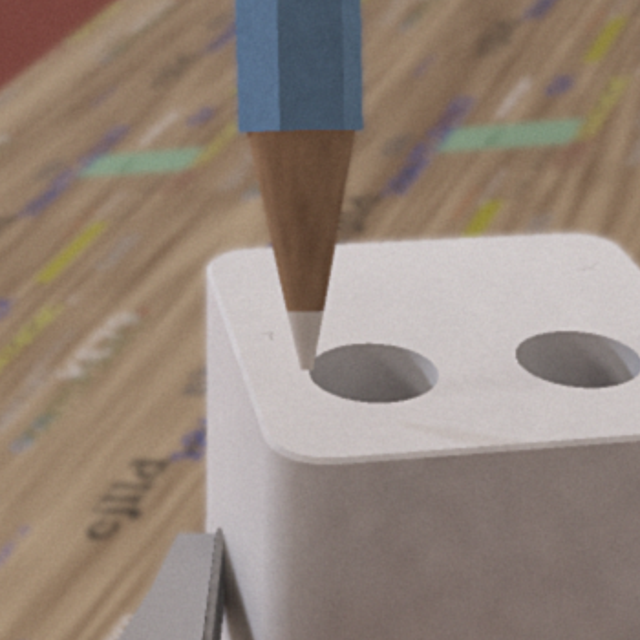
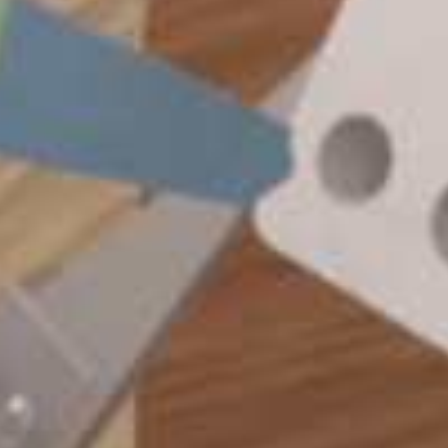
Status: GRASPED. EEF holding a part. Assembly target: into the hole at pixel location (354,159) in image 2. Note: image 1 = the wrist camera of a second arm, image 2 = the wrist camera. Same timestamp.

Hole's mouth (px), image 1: (373, 372)
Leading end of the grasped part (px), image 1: (306, 369)
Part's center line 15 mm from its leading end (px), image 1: (301, 148)
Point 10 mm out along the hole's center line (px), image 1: (380, 243)
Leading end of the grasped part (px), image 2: (292, 172)
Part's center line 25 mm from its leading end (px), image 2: (228, 149)
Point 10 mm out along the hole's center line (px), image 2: (316, 186)
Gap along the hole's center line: 2.3 mm
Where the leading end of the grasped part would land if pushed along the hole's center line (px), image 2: (301, 166)
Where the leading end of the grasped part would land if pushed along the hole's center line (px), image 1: (305, 398)

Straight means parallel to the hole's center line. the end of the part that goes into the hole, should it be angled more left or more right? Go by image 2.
right

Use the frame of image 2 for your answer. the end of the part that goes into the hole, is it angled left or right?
left

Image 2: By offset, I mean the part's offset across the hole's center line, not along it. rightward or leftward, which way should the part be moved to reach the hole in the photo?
rightward

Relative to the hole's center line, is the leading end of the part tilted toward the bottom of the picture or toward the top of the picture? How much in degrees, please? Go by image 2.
19° down

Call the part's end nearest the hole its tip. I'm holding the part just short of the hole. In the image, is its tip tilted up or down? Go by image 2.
Down

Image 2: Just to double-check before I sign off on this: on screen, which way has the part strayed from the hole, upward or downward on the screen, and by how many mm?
Downward, 0.9 mm

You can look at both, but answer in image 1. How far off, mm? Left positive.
4.7 mm
